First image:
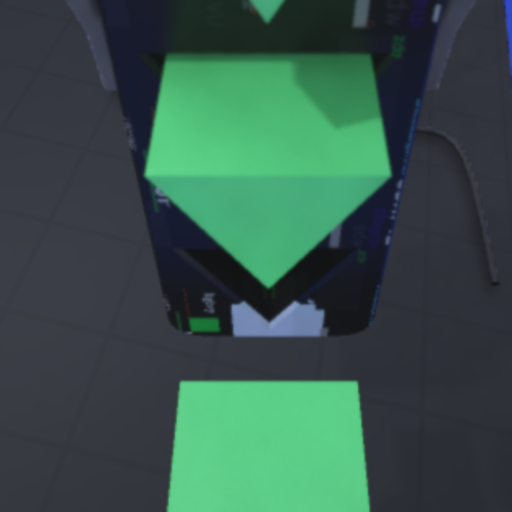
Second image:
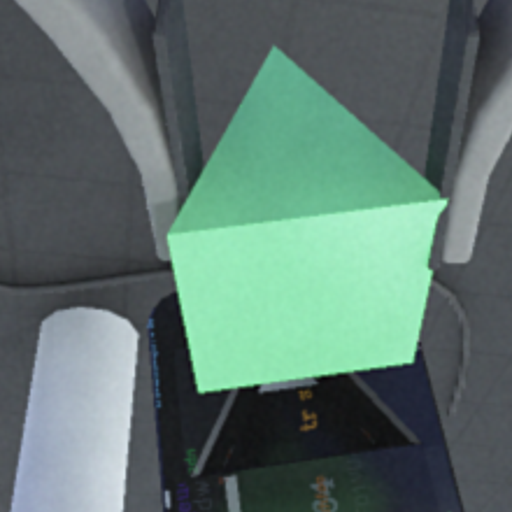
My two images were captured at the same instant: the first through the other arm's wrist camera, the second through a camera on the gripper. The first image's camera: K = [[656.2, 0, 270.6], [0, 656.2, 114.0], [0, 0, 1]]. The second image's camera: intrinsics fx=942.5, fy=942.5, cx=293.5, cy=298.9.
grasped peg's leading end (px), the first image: (268, 402)
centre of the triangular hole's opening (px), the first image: (269, 279)
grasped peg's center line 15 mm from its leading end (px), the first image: (268, 481)
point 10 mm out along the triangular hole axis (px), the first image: (269, 317)
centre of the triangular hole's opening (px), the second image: (297, 400)
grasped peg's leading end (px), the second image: (296, 324)
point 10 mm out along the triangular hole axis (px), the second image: (296, 376)
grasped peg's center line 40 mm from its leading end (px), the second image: (296, 170)
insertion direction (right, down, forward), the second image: [0.00, 0.53, 0.85]
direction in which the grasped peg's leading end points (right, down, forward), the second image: [0.00, 0.53, 0.85]
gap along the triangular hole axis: 29.4 mm
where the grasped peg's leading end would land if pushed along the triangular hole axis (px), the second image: (297, 400)
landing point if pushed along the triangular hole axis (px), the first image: (269, 278)

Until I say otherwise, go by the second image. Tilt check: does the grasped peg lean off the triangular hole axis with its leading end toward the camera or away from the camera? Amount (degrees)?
0°
